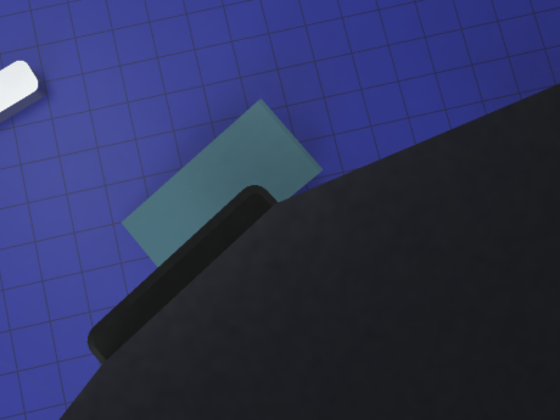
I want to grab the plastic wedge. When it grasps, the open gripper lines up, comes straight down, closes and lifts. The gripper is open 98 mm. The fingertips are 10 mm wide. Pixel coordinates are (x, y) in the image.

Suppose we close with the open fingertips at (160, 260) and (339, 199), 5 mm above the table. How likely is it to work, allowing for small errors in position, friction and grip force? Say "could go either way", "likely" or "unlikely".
unlikely
